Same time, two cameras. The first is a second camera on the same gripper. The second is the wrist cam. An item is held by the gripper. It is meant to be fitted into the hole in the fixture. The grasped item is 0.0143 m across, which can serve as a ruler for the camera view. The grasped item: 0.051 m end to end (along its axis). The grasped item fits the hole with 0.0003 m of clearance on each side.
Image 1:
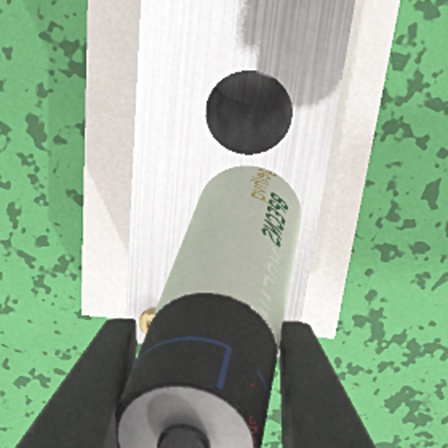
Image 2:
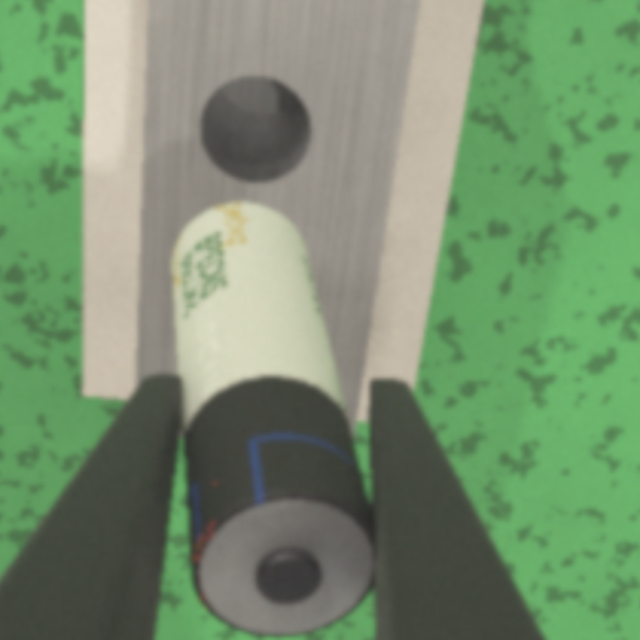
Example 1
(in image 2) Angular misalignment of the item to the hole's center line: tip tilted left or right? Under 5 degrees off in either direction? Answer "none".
Left
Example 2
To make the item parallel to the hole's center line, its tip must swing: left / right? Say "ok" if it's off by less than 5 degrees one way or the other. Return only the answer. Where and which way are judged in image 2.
Right
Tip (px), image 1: [249, 213]
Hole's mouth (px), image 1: [248, 113]
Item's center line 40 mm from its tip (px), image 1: [202, 382]
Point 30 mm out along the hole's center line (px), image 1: [249, 187]
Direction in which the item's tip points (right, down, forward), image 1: [0.13, -0.55, 0.82]
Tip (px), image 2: [239, 263]
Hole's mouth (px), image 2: [255, 130]
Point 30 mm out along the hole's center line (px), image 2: [243, 229]
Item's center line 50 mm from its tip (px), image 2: [287, 570]
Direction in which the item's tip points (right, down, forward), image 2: [-0.12, -0.56, 0.82]
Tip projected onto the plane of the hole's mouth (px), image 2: [255, 130]
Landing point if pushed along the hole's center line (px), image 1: [248, 113]
